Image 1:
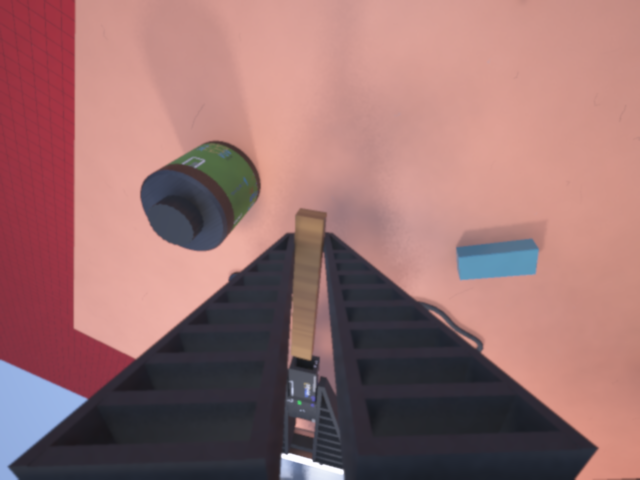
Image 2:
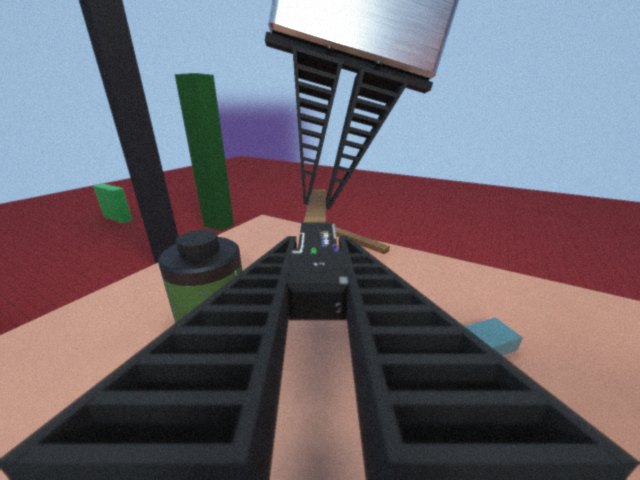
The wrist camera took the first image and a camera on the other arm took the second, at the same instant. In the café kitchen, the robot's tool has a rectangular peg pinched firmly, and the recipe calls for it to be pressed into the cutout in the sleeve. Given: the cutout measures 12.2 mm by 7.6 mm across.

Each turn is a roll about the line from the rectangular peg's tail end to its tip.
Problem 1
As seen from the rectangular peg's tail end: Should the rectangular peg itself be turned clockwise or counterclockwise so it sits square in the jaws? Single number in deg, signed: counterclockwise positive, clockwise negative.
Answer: +15
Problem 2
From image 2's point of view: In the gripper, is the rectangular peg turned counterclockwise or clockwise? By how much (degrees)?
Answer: counterclockwise, 15°
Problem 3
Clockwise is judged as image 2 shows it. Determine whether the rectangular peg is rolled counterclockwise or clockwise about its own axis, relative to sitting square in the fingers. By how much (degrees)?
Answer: counterclockwise, 15°
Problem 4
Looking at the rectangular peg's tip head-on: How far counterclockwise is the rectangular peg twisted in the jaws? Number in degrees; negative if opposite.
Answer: +15
